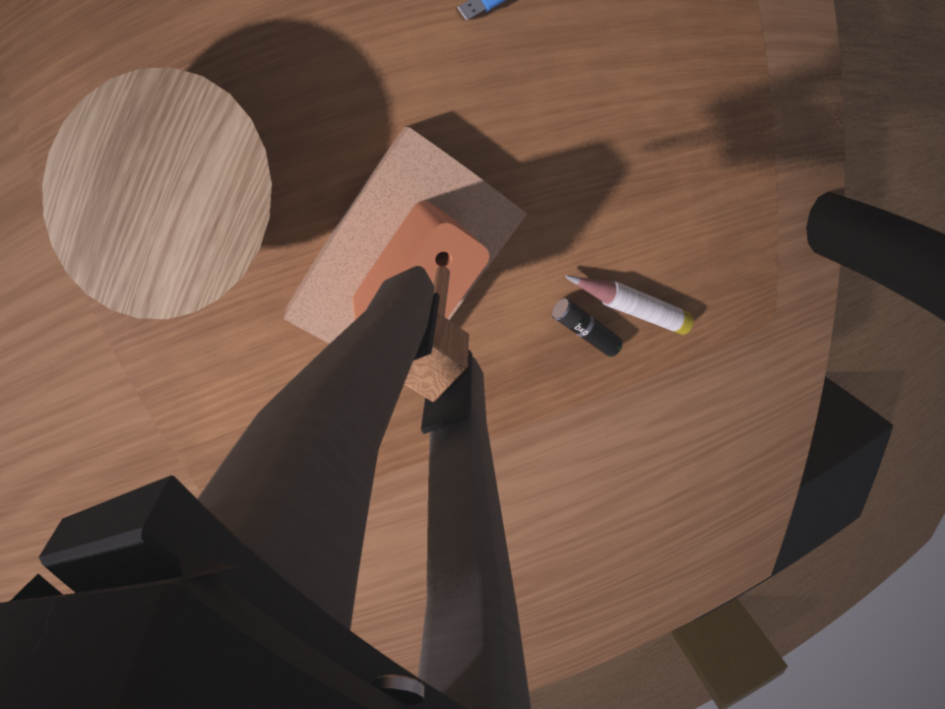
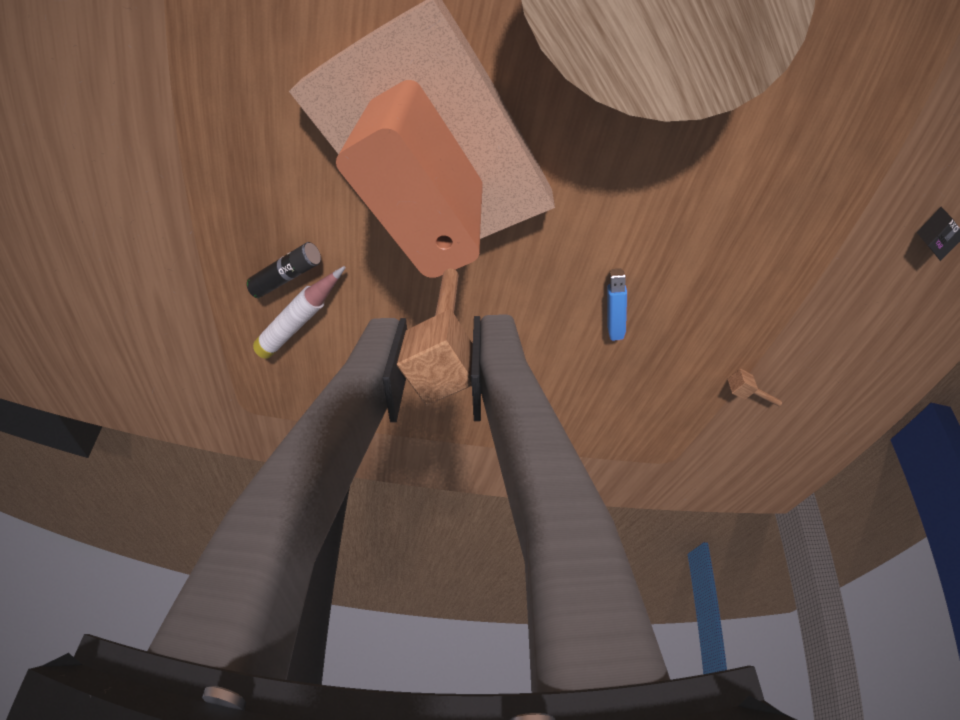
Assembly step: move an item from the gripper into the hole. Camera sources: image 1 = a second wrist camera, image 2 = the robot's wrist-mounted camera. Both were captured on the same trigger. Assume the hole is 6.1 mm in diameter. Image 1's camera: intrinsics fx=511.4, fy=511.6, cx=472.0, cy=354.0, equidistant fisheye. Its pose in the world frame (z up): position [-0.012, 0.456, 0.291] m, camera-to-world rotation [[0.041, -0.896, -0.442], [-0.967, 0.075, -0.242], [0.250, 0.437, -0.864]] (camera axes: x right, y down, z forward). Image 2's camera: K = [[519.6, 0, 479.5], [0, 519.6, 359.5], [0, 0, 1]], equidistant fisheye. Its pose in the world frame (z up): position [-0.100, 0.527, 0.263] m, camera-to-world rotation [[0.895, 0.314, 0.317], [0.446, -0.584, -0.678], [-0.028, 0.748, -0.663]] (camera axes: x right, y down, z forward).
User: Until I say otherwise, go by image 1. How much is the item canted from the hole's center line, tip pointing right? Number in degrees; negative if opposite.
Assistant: 15
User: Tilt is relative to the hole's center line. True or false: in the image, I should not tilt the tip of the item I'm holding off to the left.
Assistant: False
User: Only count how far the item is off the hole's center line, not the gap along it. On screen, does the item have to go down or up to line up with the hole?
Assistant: Down
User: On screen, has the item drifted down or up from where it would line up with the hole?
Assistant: Up
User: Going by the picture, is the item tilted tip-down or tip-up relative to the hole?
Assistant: tip-up
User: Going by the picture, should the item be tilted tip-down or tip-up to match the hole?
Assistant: tip-down
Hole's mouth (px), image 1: [443, 259]
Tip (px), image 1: [442, 273]
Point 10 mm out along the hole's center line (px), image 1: [448, 266]
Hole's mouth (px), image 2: [444, 242]
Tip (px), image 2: [450, 275]
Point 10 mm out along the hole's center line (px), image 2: [442, 258]
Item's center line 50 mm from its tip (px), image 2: [438, 355]
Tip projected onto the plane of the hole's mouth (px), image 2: [455, 234]
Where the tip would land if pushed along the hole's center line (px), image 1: [429, 254]
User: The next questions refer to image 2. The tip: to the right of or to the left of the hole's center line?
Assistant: Right
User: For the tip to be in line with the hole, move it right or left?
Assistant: Left
